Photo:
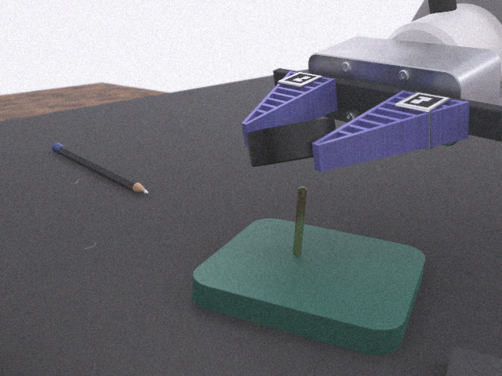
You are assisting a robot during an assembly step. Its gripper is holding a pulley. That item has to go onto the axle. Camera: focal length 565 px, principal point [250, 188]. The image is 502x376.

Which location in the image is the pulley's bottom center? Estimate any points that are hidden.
[295, 159]
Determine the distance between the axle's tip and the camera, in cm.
24.8 cm
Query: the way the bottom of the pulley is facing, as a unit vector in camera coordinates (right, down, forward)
[0.17, 0.98, 0.05]
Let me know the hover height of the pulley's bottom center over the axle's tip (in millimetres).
11.2
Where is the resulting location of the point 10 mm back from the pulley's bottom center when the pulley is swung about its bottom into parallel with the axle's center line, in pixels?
[297, 137]
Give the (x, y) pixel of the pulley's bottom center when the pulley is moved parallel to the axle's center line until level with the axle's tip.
[293, 183]
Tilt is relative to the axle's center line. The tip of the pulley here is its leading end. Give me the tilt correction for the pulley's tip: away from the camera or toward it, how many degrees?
Away from the camera, 14°
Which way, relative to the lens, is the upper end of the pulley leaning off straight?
Away from the lens
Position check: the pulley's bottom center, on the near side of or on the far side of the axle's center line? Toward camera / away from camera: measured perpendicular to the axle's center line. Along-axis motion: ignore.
Far side
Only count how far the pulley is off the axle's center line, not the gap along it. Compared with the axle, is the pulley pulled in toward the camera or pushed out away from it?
Pushed out
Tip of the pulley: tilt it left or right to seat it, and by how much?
Left by 14°
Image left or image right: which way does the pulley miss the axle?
Image left
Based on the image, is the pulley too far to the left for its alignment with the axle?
Yes
